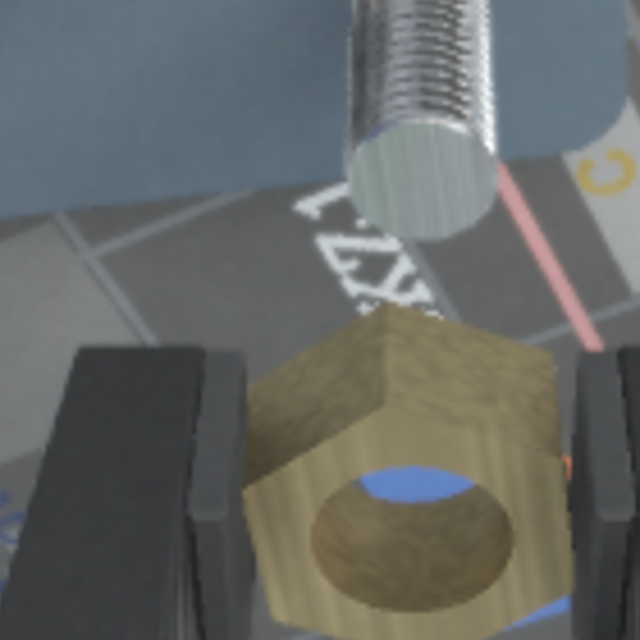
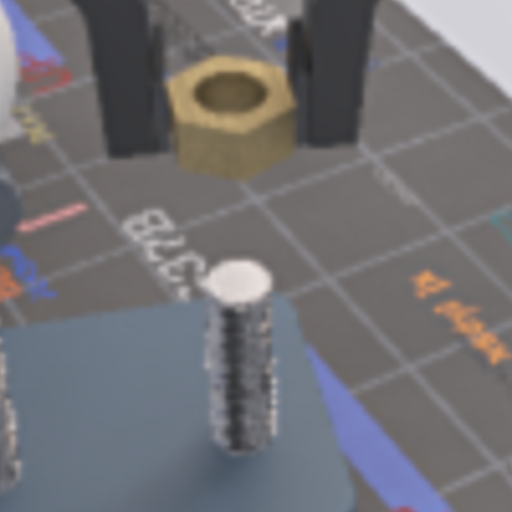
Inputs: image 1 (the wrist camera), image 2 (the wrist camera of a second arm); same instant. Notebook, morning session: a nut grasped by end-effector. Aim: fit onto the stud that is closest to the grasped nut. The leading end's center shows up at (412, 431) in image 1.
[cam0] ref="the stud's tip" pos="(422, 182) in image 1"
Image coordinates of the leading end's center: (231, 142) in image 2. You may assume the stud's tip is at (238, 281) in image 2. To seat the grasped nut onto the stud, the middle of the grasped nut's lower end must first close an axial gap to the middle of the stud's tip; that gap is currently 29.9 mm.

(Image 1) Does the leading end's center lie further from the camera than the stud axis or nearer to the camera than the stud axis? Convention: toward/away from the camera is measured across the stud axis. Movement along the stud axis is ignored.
nearer
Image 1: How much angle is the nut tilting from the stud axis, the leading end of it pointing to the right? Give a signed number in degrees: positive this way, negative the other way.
0
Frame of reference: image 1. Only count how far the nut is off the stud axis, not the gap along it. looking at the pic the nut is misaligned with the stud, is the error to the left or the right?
to the left
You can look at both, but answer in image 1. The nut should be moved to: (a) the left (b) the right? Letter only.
b
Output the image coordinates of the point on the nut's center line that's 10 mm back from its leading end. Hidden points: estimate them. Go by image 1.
(412, 540)
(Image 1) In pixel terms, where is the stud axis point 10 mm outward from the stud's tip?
(422, 261)
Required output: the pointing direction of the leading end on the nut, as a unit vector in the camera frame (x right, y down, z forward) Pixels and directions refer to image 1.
[0.00, -0.65, 0.76]
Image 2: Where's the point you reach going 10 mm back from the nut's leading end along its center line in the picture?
(230, 93)
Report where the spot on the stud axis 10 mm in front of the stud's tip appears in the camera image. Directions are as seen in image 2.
(237, 238)
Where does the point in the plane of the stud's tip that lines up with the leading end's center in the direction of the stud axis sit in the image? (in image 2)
(233, 277)
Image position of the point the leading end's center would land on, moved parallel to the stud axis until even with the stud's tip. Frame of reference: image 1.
(412, 171)
